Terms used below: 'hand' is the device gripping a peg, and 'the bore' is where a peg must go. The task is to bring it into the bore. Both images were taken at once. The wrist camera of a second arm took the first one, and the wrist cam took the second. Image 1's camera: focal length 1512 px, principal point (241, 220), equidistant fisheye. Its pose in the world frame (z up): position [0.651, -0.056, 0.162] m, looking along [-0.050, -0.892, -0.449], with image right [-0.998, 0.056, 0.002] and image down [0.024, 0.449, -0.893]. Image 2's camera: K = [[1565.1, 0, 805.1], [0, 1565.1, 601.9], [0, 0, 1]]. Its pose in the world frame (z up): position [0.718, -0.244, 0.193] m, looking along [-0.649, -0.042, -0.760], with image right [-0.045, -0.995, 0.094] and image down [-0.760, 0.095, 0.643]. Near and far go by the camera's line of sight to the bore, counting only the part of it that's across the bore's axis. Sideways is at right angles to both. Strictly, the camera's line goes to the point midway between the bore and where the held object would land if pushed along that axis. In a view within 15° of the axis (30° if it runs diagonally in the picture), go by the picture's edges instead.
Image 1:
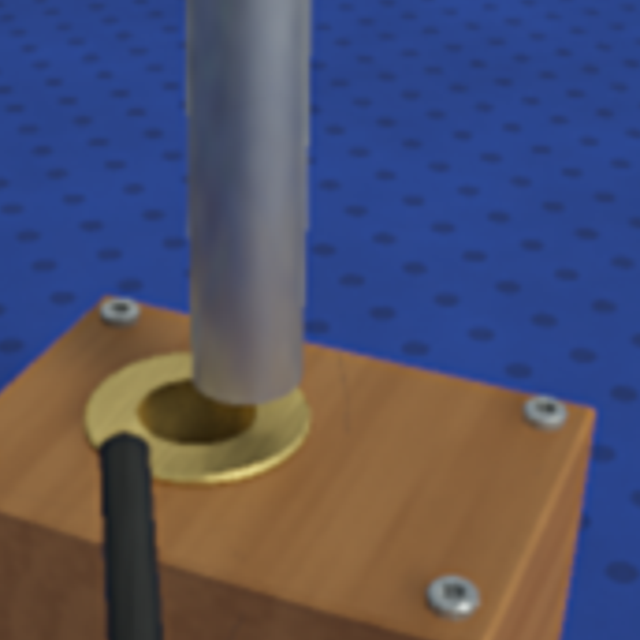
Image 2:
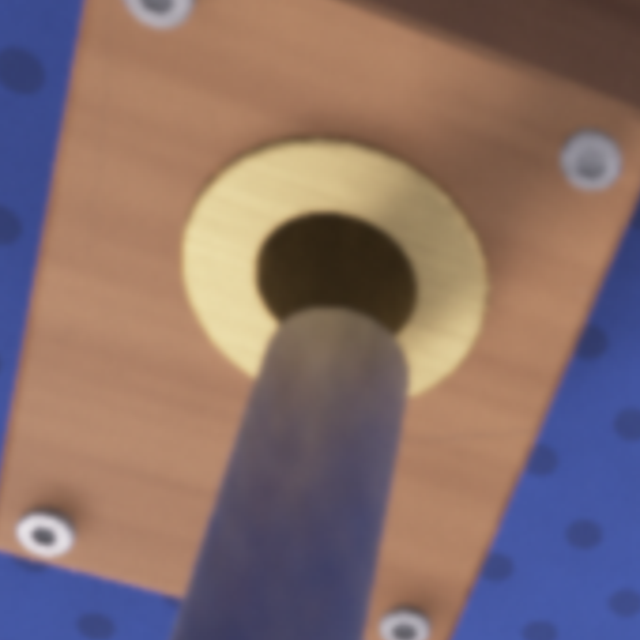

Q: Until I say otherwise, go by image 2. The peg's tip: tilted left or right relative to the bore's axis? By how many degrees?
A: 0 degrees
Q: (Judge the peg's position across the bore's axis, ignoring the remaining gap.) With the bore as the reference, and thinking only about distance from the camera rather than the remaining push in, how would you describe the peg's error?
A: Further from the camera than the target
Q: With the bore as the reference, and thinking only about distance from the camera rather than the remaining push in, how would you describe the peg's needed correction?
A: Closer to the camera
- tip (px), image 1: (246, 373)
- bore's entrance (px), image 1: (196, 410)
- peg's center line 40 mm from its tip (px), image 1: (247, 56)
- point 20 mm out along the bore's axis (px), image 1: (194, 265)
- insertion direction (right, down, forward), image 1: [0.00, 0.89, 0.45]
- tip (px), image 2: (337, 371)
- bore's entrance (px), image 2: (336, 283)
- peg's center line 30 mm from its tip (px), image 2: (286, 575)
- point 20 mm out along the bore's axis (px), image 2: (304, 401)
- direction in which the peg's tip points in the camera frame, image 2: [-0.09, -0.64, 0.76]
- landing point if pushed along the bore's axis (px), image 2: (345, 340)
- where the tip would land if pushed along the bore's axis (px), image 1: (246, 412)
